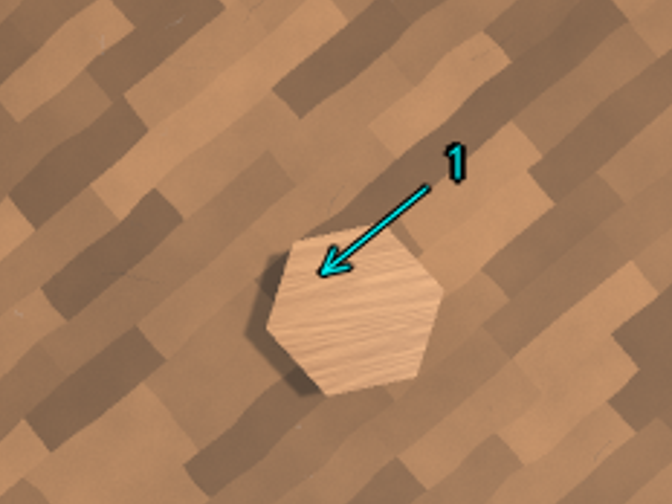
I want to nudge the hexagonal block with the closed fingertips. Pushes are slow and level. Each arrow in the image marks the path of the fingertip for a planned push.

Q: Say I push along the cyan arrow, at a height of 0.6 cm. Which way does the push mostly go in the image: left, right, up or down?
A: left

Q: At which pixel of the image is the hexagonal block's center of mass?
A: (351, 312)

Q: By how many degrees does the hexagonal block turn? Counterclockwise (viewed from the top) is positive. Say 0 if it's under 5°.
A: 34
